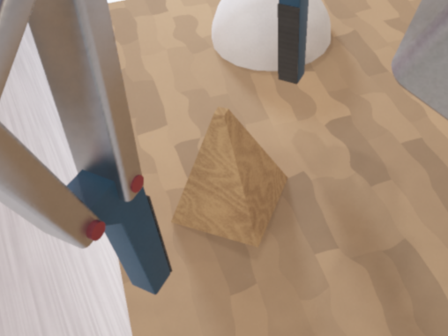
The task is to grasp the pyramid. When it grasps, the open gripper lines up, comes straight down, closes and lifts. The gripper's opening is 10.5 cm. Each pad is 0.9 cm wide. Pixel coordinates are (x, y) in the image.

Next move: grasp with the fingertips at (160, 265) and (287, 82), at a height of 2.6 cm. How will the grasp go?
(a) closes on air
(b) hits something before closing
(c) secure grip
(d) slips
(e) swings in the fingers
c
